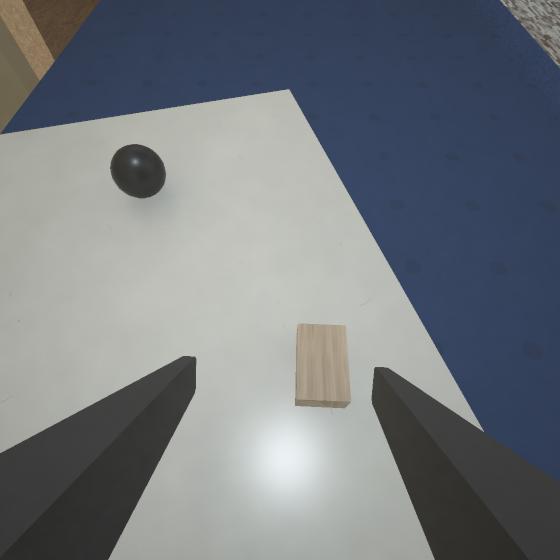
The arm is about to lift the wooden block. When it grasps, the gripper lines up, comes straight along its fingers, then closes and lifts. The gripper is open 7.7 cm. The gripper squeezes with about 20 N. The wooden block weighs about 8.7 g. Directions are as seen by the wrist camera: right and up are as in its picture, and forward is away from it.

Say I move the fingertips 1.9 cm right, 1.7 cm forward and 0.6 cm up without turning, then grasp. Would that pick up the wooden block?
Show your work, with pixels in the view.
Open fingertips: [242, 351] and [400, 360]
Their height above the table: 1.5 cm
Way in: clear.
The fingers overlap it by 0.8 cm from their tips.
Width at the pads: 2.4 cm
Once gripped, the pads press on it head-on.
Weight: about 8.7 g
Center of mass: [320, 364]
The pads can hold that.
Answer: Yes.

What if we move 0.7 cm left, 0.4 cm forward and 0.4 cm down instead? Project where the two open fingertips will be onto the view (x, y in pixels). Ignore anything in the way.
[183, 380] and [355, 390]

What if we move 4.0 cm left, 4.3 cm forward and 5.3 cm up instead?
[146, 259] and [280, 266]
